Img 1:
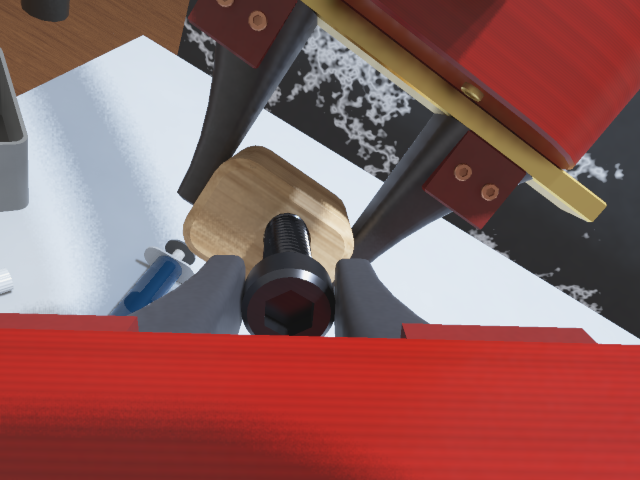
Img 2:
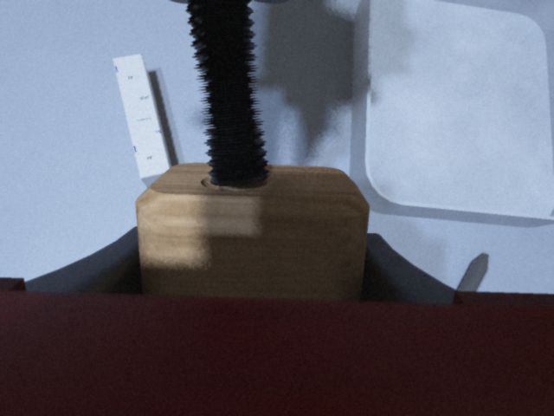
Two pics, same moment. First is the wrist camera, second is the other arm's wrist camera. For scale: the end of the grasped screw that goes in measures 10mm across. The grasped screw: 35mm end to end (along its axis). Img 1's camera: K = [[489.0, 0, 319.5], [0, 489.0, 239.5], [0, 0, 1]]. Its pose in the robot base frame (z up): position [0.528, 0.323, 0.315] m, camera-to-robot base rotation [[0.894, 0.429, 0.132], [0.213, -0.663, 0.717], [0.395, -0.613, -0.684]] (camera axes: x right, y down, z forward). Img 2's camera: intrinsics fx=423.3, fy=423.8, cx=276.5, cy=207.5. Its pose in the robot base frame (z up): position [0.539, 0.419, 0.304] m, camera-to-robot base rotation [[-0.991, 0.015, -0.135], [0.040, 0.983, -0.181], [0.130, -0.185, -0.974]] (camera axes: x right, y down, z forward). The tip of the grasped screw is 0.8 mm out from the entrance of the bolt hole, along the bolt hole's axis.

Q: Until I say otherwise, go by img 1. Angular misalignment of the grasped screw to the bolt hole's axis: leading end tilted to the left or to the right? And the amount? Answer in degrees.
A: left, 5°

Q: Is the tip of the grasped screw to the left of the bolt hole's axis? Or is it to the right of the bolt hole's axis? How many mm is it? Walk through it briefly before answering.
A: Leading end at (286, 232), bolt hole at (287, 239)
Gap along the axis ≈ 0.8 mm
Pushed straight in, it lands at (286, 231)
Its miss has a component of 1.8 px to the left
Scale that way ≈ 4.38 px/mm
Offset = 1.8 / 4.38 = 0.4 mm
Answer: left, 0.4 mm

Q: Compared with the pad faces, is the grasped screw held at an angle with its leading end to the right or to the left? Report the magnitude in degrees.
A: left, 4°

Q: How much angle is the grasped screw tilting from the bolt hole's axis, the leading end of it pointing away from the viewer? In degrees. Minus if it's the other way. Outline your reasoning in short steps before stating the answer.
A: If it were straight, the grasped screw would be seen about 16° from end-on
It's seen about 22° from end-on
Its back end leans 22 - 16 = 6° away from the viewer, so its leading end points toward the viewer
Answer: -6

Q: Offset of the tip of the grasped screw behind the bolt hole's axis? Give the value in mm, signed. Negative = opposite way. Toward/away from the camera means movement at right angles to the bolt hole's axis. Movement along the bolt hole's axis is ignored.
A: -1.9
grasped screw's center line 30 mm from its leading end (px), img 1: (288, 298)
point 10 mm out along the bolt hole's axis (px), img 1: (284, 253)
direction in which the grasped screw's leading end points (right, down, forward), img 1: [-0.07, -0.39, 0.92]
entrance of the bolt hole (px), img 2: (234, 181)
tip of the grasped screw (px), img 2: (239, 179)
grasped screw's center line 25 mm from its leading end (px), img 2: (220, 12)
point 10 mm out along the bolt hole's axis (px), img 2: (234, 120)
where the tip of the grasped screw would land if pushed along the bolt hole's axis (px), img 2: (239, 184)

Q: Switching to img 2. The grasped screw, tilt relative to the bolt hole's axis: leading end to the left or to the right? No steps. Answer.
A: right

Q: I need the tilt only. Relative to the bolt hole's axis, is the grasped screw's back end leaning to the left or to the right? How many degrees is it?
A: left, 7°
